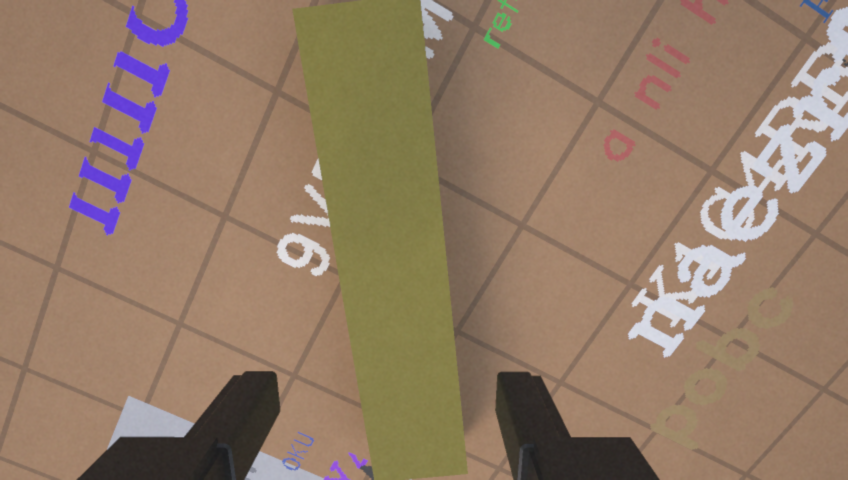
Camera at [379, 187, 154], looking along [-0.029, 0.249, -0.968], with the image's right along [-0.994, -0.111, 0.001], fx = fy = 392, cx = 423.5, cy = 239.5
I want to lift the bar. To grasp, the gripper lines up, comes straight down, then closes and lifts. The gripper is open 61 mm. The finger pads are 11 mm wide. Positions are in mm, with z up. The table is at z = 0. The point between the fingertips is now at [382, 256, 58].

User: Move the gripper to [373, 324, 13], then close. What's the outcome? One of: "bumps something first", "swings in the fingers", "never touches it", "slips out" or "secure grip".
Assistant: secure grip

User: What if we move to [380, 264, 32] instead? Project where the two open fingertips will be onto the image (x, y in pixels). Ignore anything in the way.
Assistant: [311, 365] and [485, 365]

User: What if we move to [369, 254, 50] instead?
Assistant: [332, 374] and [535, 374]
